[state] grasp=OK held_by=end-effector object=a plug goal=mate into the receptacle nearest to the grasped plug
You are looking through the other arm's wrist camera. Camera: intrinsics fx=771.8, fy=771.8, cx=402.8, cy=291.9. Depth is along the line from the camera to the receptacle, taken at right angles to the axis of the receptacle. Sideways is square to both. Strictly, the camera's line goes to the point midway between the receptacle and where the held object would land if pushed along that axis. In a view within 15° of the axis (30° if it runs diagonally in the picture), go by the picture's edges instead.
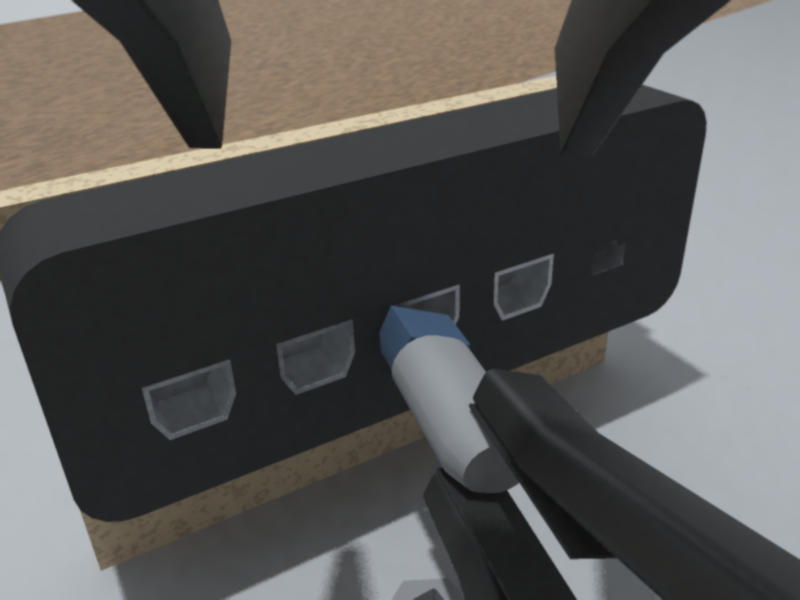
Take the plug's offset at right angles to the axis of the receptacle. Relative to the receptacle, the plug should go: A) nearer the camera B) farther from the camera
B
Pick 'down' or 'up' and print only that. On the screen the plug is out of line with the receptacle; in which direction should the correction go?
up
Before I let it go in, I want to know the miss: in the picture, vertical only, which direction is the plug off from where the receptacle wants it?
Down
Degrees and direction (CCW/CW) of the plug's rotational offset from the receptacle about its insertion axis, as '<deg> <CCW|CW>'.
23.8 CW
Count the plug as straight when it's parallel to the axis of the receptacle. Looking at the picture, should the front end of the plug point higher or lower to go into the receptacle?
lower
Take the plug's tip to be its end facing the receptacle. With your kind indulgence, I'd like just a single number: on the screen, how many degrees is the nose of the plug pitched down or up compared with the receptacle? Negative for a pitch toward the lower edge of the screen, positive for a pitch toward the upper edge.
+9.0°
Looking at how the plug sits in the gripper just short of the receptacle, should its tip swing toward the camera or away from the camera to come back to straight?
Its tip should swing 3.7° toward the camera.
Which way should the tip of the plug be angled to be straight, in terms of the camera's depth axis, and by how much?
Toward the camera, 3.7°
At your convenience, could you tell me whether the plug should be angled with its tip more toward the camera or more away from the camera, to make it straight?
Toward
